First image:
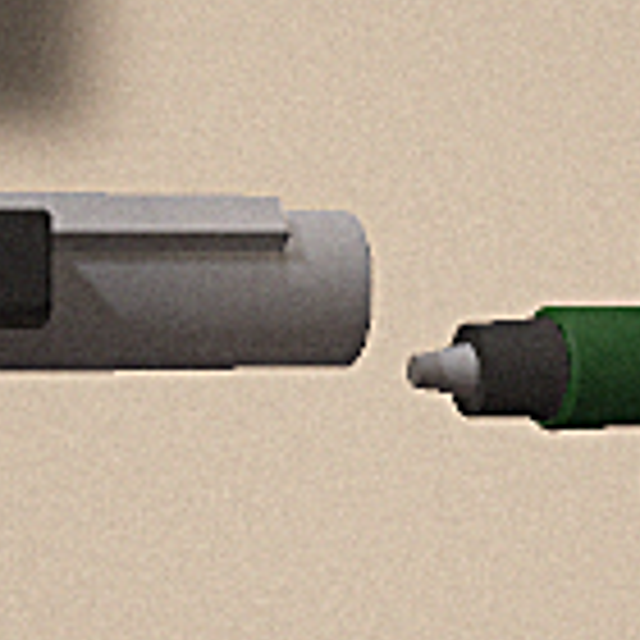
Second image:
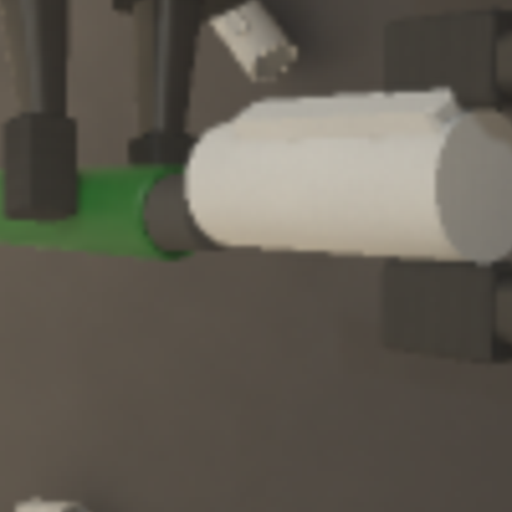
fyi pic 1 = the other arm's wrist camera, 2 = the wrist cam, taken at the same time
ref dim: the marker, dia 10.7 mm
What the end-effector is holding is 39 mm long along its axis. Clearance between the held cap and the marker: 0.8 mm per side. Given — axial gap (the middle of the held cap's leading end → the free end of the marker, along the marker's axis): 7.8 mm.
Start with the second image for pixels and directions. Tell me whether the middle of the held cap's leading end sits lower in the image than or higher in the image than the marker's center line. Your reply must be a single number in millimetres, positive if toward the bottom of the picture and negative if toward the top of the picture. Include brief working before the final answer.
Leading end at [234, 183], marker at [242, 216]
Gap along the axis ≈ 7.8 mm
Pushed straight on, it lands at [195, 183]
Its miss has a component of 31.8 px toward the top of the picture
Scale that way ≈ 7.95 px/mm
Offset = 31.8 / 7.95 = 4.0 mm
So: -4.0
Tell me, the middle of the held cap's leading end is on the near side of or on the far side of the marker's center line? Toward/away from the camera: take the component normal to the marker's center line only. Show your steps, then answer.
The second image: leading end at [234, 183], marker at [242, 216]
The first image: leading end at [348, 289], marker at [413, 371]
Let g be the gap along the axis, d the offset away from the second image's camera, and s the offset downward in the second image
s ≈ -4.0 mm
In the second image it looks -1.2 mm out along the axis: 0.62 g + 0.78 d + 0.02 s = -1.2
In the first image it looks 5.9 mm out along the axis: 0.93 g - 0.02 d + 0.37 s = 5.9
Solving: g = 7.8 mm, d = -7.6 mm
So: near side
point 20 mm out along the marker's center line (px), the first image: [214, 375]
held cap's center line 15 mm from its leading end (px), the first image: [190, 288]
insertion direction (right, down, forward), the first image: [0.94, -0.02, 0.33]
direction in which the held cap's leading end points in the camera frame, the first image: [0.94, -0.02, 0.33]
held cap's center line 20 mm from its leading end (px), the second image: [350, 184]
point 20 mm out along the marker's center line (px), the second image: [350, 221]
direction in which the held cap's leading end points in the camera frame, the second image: [-0.53, -0.02, 0.85]
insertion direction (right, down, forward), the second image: [-0.53, -0.02, 0.85]
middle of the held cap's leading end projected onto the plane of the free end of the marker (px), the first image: [425, 289]
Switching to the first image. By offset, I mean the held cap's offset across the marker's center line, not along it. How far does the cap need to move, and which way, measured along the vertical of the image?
8.0 mm toward the bottom
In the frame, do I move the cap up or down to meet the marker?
down
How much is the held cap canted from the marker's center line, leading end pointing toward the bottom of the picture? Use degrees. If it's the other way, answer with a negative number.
0
